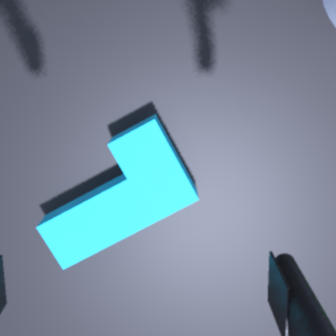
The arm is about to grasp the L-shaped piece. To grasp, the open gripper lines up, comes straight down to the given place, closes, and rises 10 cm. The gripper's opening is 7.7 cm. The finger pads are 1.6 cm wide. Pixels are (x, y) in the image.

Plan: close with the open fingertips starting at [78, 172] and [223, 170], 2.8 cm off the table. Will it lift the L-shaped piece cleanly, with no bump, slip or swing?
No
